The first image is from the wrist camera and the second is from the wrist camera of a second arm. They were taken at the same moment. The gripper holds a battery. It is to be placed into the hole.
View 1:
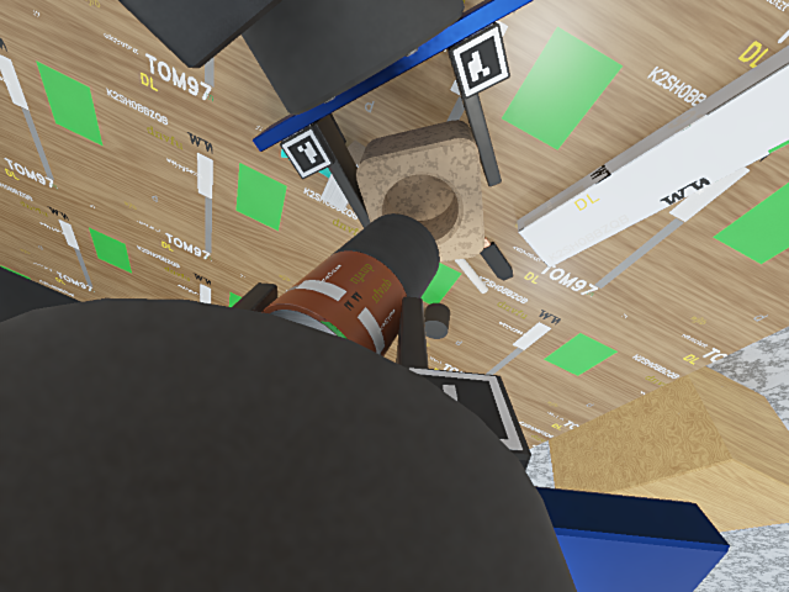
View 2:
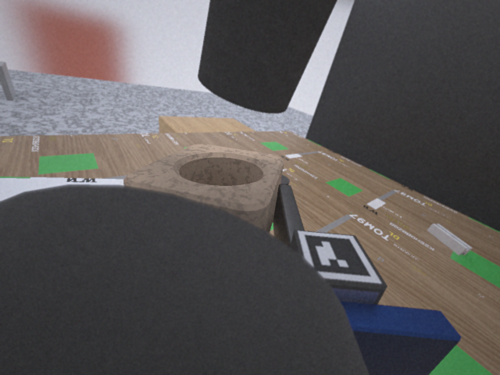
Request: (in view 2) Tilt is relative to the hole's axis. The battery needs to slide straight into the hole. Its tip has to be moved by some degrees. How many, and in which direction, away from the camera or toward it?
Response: 16 degrees, toward the camera.
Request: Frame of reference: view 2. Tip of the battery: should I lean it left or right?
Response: Right.
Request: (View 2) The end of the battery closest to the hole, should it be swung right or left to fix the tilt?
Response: It should be swung right.
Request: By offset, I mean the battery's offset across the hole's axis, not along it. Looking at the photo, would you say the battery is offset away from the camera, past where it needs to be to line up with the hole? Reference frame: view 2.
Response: No
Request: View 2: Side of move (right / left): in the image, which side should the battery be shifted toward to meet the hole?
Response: Left
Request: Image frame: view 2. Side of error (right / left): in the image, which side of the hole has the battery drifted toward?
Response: Right
